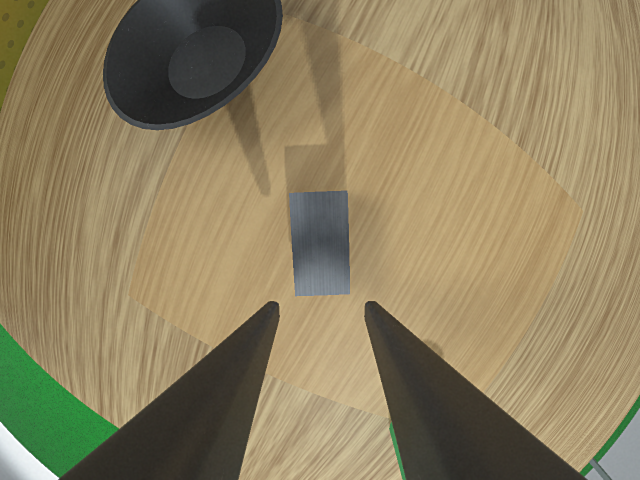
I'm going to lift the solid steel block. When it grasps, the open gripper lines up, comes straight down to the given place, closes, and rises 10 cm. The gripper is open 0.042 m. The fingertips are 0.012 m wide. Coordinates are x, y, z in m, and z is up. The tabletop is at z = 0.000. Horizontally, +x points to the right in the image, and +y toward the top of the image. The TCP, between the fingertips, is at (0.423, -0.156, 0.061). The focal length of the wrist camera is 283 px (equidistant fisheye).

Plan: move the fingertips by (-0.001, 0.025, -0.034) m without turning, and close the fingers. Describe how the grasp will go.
It's held firmly, and lifts cleanly.

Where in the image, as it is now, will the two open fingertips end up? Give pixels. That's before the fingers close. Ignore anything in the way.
(284, 248) and (356, 248)
